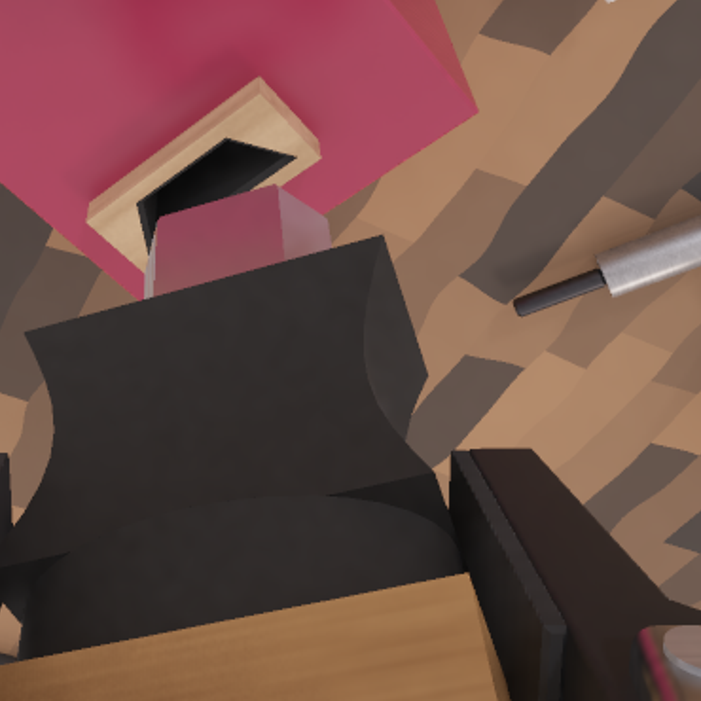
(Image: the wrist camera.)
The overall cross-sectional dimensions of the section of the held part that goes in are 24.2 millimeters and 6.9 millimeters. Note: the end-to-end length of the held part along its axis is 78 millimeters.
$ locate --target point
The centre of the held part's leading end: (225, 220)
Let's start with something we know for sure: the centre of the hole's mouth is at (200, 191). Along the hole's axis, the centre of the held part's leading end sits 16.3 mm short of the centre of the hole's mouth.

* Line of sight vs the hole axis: 34.1°
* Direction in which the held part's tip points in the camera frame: [0.00, -0.63, 0.78]
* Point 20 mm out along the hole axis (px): (198, 280)
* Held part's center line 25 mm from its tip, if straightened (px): (227, 358)
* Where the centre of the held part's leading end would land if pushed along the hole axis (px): (225, 151)
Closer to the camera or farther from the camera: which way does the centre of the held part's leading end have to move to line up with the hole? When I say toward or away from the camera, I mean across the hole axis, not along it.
Farther
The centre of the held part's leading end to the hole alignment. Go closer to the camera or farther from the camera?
Farther
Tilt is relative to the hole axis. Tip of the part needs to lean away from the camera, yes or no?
Yes
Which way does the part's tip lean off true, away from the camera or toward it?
Toward
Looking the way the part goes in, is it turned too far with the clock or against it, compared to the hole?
With it
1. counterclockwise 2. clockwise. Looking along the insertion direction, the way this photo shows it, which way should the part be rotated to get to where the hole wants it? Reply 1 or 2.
1
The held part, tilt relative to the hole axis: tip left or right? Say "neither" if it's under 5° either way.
neither
